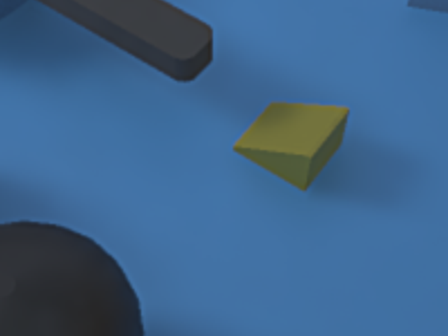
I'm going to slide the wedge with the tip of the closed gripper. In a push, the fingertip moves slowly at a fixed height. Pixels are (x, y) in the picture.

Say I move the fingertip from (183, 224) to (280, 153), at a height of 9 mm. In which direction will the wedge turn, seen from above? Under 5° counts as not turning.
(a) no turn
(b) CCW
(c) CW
a
